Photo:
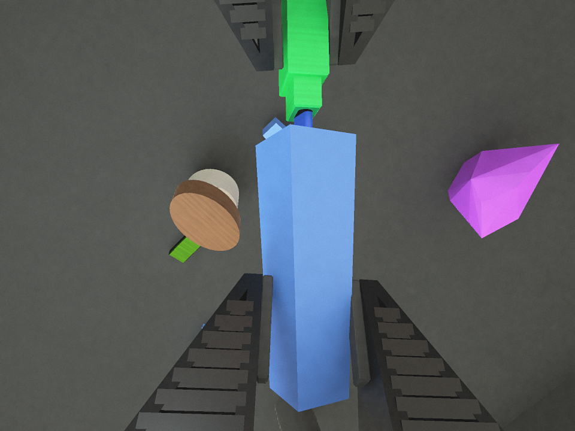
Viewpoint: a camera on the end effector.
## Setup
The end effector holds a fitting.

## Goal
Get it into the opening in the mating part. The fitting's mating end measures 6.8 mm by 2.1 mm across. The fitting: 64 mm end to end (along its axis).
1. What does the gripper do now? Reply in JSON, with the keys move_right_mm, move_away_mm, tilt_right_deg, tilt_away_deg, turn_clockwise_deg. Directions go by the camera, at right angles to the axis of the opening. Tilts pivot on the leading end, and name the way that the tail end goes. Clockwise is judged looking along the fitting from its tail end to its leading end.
{"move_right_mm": 0.0, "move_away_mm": 0.1, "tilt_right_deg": 0, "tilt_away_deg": 0, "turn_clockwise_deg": -18}
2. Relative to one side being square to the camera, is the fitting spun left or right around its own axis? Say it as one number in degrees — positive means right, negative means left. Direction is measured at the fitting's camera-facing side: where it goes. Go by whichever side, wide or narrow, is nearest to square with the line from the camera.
30
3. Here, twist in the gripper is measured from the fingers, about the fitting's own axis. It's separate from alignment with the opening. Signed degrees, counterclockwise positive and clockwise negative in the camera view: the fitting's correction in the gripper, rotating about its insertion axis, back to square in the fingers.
24°
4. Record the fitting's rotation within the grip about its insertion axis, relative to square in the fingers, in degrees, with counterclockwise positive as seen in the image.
-24°
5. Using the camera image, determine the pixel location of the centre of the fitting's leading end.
x=302, y=115
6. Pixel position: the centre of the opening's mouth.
x=303, y=115
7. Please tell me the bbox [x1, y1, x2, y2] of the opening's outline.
[294, 109, 311, 120]
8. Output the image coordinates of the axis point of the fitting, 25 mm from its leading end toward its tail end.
x=304, y=219
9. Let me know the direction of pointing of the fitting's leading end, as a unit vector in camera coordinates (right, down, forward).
[-0.01, -1.00, 0.08]
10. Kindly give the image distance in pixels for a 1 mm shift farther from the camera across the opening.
1.4
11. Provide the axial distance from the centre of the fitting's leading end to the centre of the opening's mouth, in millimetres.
0.2
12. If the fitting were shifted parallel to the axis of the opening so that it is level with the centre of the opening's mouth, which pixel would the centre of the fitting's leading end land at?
x=302, y=114
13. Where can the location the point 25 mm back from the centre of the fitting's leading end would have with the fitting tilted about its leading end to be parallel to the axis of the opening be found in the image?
x=304, y=219
